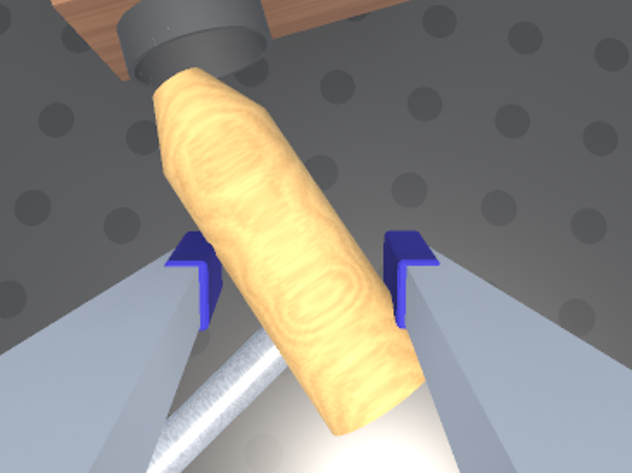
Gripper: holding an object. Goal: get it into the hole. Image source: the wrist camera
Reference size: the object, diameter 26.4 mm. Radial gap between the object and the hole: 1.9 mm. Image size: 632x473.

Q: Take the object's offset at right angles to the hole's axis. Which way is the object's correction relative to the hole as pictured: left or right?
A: Right
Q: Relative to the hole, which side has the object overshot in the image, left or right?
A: Left
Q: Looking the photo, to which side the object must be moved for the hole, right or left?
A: Right
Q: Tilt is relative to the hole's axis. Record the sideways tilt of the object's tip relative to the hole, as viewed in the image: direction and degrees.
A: Left, 17°
